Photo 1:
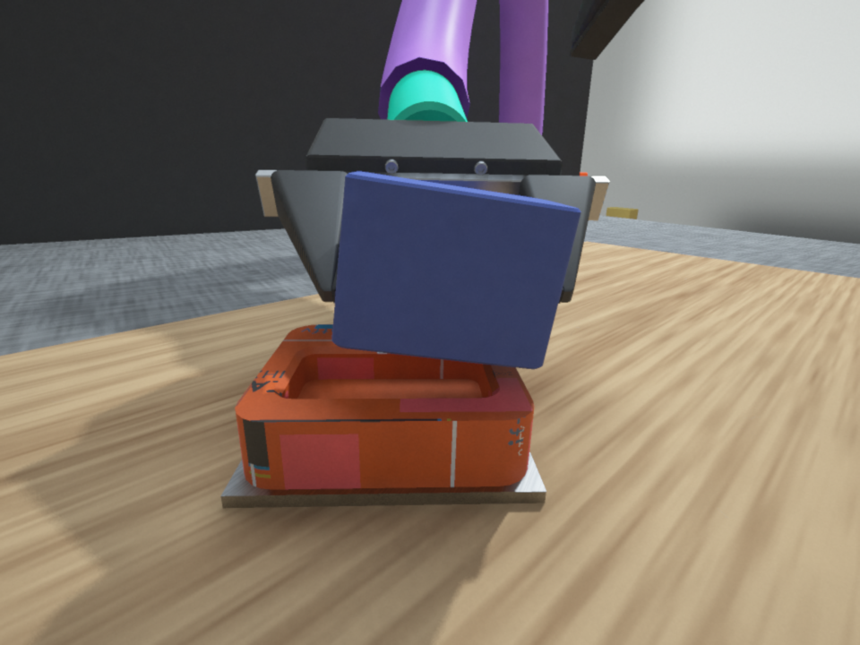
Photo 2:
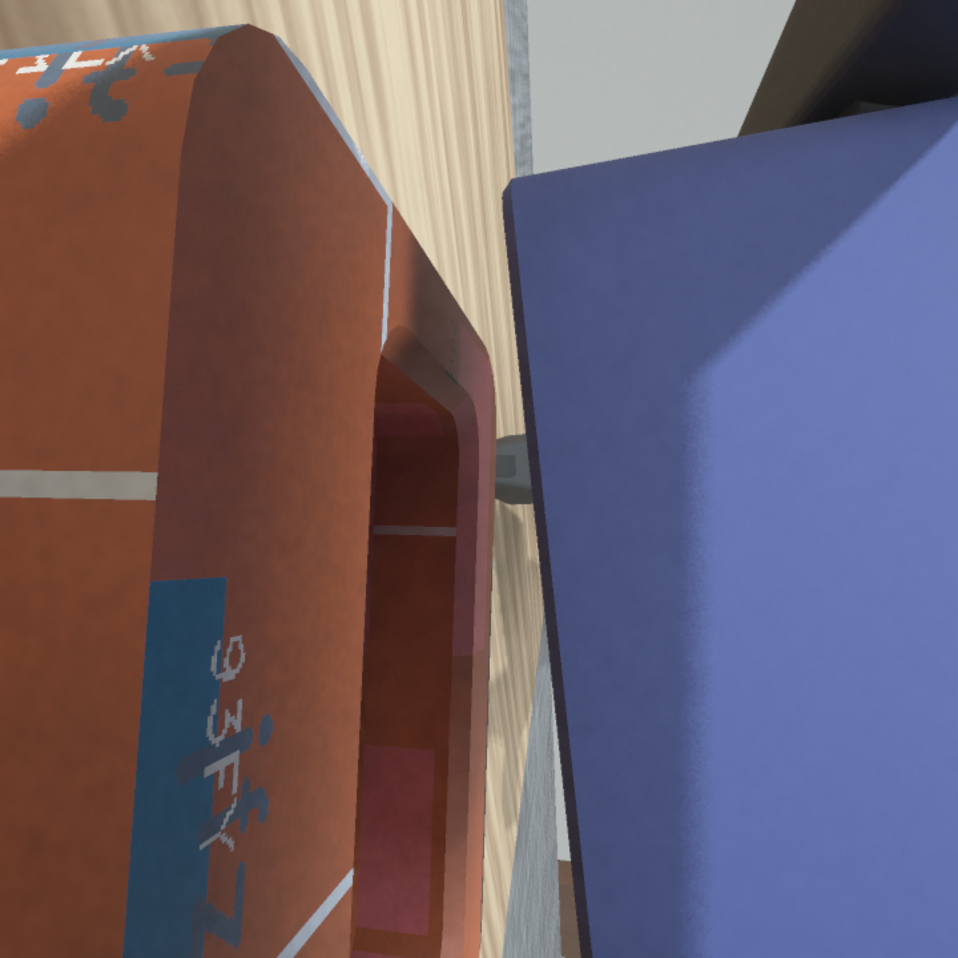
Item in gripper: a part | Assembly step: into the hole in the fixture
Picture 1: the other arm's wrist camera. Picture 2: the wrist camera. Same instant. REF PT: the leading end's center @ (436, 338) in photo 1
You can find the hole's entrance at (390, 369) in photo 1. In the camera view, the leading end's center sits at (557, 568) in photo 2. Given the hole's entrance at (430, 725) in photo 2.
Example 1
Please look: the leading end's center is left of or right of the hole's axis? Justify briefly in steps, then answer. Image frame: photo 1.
Leading end at (436, 338), hole at (390, 369)
Gap along the axis ≈ 10.9 mm
Pushed straight in, it lands at (435, 370)
Its miss has a component of 45.3 px right
Scale that way ≈ 3.18 px/mm
Offset = 45.3 / 3.18 = 14.2 mm
Answer: right

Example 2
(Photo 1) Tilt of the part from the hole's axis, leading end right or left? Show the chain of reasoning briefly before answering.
Leading end at (436, 338)
30 mm back along its center line: (452, 240)
If it were straight, that would be at (438, 239)
The difference has a component of 13.5 px right
At about 3.5 px/mm, that's 13.5 / 3.5 = 3.9 mm
Its tail end leans asin(3.9 / 30) = 7° that way, so its leading end points left
Answer: left

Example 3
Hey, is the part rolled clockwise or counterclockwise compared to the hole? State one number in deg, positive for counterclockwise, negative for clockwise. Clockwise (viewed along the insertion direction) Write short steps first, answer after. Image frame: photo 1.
Across its leading end, its midline runs from (340, 326) to (528, 348)
Matched to the hole, that would run from (340, 326) to (528, 349)
So it's rolled about 1° counterclockwise
Answer: +1

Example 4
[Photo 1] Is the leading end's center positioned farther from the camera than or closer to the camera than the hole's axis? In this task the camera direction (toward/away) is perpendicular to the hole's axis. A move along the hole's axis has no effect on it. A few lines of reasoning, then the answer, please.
Photo 1: leading end at (436, 338), hole at (390, 369)
Photo 2: leading end at (557, 568), hole at (430, 725)
Let g be the gap along the axis, d the offset away from photo 1's camera, and s the offset to the right in photo 1
s ≈ 14.3 mm
In photo 1 it looks 9.1 mm out along the axis: 0.91 g + 0.42 d - 0.02 s = 9.1
In photo 2 it looks 10.1 mm out along the axis: 0.97 g - 0.23 d - 0.05 s = 10.1
Solving: g = 10.9 mm, d = -1.2 mm
Answer: closer

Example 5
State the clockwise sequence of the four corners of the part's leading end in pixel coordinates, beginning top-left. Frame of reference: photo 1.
(346, 310), (516, 331), (542, 370), (332, 347)

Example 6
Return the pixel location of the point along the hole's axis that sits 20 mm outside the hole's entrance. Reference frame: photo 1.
(389, 308)

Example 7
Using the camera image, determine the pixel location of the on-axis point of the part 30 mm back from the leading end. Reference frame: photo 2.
(919, 534)

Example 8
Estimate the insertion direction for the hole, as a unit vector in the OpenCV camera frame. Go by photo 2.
[-0.98, -0.01, 0.19]

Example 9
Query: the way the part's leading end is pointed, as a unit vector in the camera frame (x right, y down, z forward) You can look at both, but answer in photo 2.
[-0.98, 0.11, 0.17]

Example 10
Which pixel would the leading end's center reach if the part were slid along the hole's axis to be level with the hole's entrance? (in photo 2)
(439, 563)
